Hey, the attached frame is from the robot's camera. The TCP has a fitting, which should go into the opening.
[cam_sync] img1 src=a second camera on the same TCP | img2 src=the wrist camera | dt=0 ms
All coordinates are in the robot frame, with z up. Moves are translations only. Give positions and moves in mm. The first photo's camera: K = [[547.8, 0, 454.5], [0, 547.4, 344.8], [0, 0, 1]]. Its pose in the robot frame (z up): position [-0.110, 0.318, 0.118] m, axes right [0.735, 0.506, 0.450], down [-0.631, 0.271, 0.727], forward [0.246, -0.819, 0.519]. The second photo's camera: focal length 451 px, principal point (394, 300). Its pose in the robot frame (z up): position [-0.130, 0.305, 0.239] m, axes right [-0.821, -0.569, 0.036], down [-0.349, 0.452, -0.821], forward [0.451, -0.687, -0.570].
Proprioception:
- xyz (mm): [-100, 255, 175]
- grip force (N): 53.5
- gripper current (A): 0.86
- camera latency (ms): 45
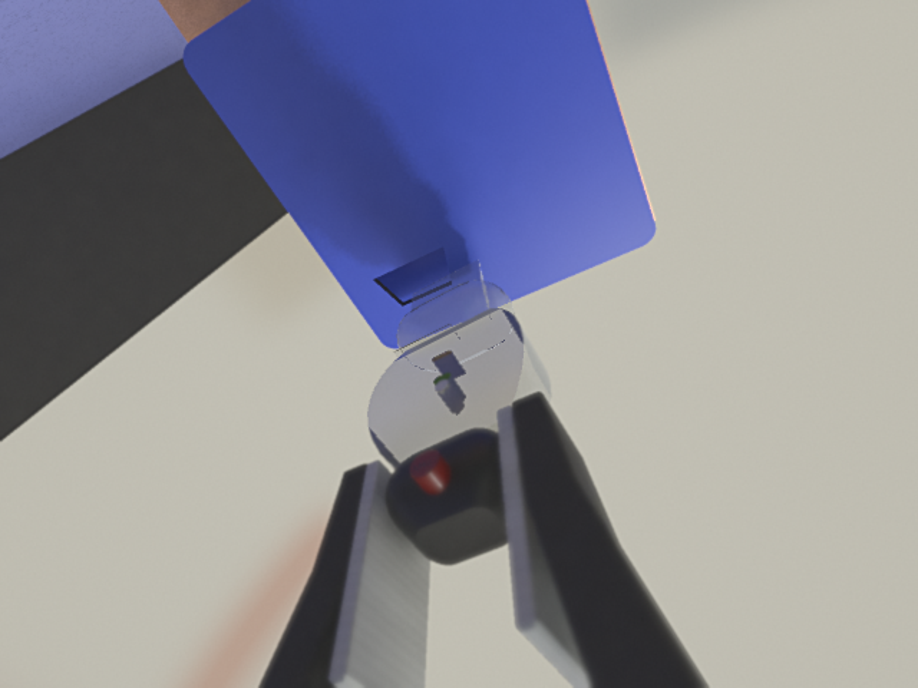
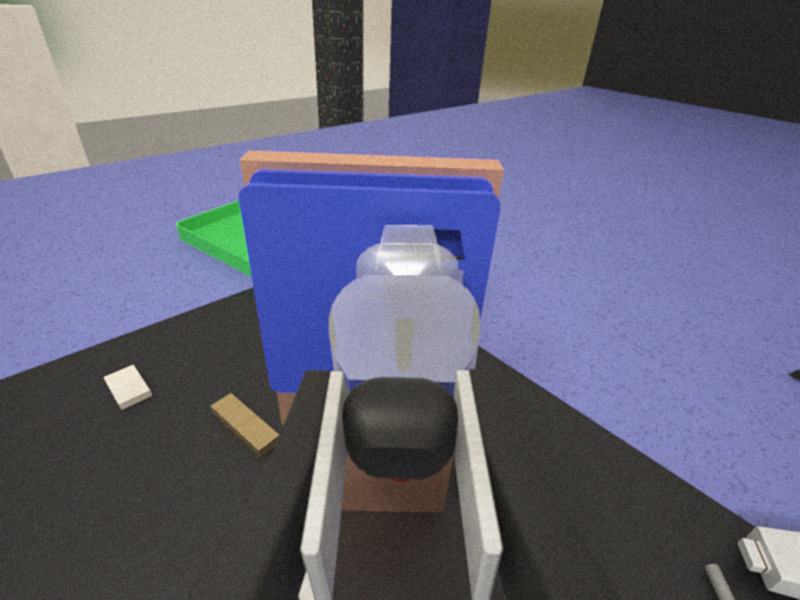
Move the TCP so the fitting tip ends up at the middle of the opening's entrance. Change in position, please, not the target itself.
[-4, -9, -4]
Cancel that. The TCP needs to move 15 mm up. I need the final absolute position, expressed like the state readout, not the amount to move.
[-100, 255, 190]
